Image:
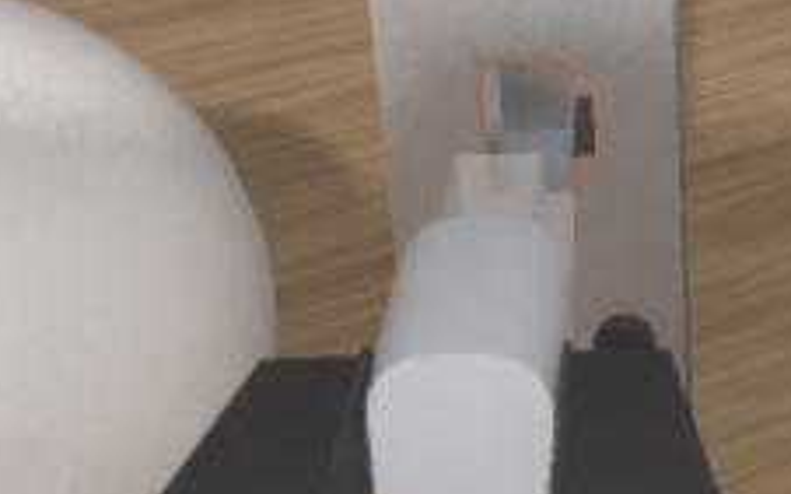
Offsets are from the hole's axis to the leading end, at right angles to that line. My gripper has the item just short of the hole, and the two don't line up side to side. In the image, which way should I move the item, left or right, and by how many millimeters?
Right, 0.6 mm
